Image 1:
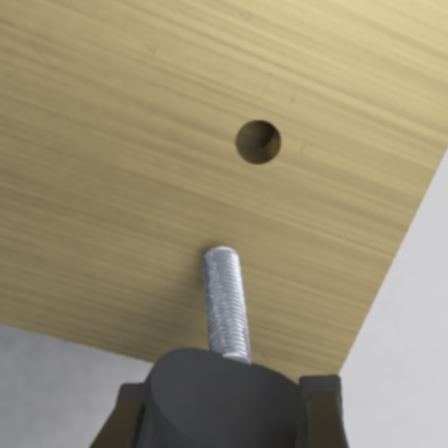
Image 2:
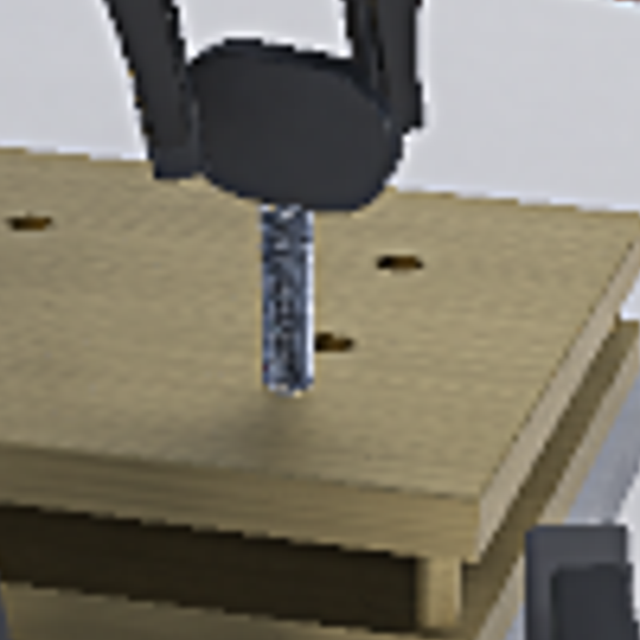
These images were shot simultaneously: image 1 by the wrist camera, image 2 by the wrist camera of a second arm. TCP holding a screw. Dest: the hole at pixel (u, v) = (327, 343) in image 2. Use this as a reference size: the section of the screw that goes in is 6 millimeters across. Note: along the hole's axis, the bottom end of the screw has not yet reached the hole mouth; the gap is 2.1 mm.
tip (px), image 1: (221, 260)
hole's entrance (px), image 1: (258, 142)
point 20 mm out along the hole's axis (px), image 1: (276, 186)
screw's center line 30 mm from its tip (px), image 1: (234, 395)
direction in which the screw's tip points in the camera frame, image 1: [-0.17, -0.68, 0.71]
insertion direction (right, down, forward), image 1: [-0.22, -0.48, 0.85]
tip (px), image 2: (287, 380)
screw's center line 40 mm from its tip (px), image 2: (285, 72)
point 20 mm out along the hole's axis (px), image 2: (329, 187)
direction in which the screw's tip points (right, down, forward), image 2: [-0.07, 0.80, 0.59]
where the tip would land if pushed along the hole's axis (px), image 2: (287, 397)
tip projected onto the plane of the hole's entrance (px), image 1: (220, 255)

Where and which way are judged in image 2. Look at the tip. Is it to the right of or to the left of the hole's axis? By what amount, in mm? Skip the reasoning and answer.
left, 5 mm

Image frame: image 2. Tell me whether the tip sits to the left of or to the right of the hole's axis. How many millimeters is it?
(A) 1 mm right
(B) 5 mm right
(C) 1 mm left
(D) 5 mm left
D

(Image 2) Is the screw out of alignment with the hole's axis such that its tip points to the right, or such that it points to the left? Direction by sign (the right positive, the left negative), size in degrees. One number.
+1

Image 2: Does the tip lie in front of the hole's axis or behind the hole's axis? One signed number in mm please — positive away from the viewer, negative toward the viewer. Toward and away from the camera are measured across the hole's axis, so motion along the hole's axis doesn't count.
-19

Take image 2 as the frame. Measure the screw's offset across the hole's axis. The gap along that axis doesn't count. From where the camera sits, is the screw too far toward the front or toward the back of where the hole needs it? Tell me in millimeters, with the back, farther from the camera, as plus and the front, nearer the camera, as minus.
-19 mm

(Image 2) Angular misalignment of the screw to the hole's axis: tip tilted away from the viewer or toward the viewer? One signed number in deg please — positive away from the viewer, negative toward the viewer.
+15
